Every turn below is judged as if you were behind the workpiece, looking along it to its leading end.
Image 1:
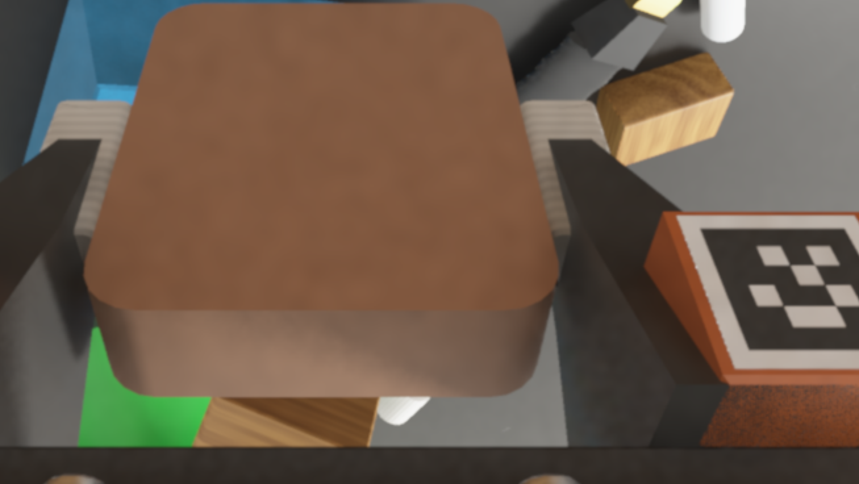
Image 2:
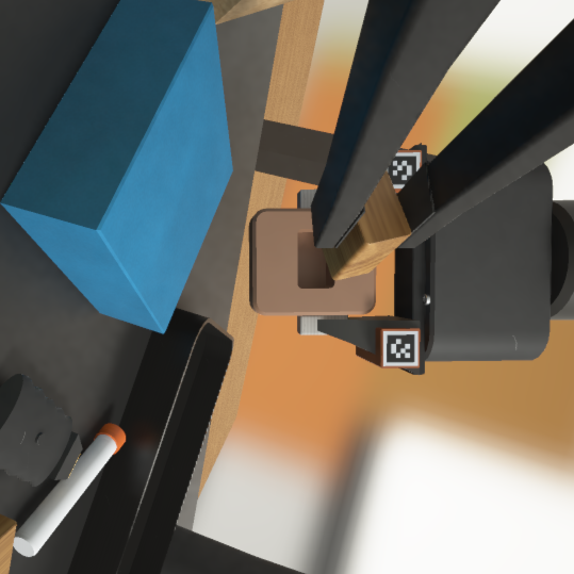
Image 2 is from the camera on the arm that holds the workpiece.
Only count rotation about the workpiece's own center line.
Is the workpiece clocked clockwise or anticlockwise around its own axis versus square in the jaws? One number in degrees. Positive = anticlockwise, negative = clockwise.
13
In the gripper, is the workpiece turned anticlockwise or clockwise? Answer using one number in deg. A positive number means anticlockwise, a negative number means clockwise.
13
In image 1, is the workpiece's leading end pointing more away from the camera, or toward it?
Toward
